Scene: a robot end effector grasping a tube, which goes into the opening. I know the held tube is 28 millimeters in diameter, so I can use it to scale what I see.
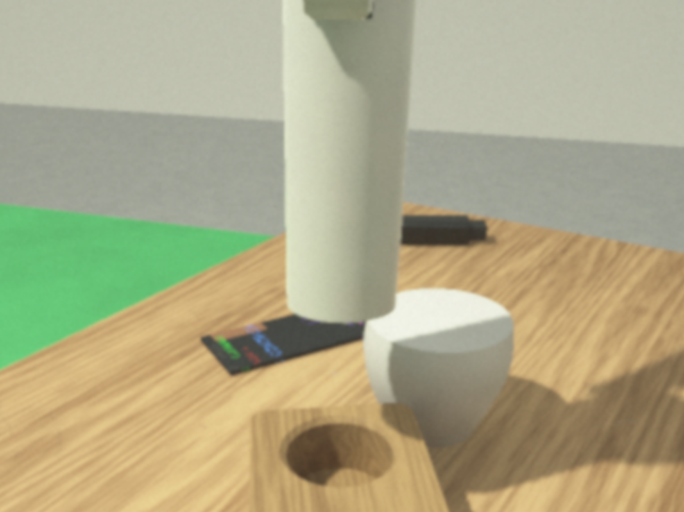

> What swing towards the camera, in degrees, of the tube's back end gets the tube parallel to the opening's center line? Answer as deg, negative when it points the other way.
6
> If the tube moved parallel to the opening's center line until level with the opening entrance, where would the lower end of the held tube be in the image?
(340, 428)
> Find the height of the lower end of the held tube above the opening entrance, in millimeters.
39 mm
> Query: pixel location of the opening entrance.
(339, 448)
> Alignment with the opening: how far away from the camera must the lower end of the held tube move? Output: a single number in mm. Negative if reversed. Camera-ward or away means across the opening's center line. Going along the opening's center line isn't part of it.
-10
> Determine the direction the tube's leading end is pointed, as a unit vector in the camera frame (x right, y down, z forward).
[-0.01, 0.87, 0.49]
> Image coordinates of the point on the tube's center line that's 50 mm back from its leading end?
(347, 86)
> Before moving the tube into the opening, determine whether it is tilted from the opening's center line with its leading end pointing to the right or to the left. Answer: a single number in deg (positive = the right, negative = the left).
-1
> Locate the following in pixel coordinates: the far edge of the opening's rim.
(339, 418)
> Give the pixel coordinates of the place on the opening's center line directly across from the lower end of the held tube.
(339, 320)
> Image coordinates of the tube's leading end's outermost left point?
(287, 302)
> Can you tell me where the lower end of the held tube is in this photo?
(341, 303)
